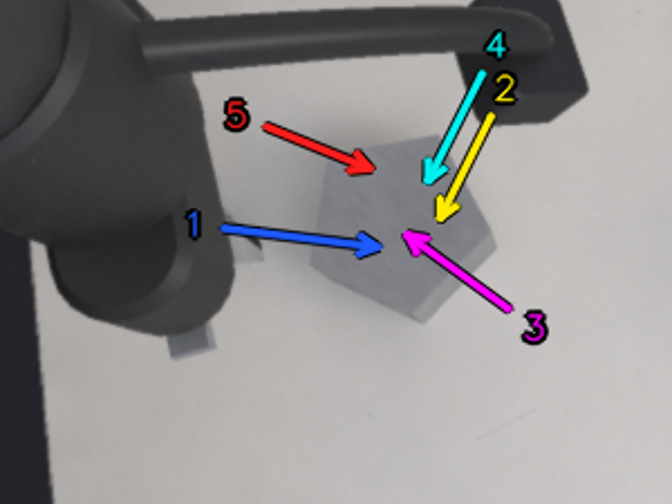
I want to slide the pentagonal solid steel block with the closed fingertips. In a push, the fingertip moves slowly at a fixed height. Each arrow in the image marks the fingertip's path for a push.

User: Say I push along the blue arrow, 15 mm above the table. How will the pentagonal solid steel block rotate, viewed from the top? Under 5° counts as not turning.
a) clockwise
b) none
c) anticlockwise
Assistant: c
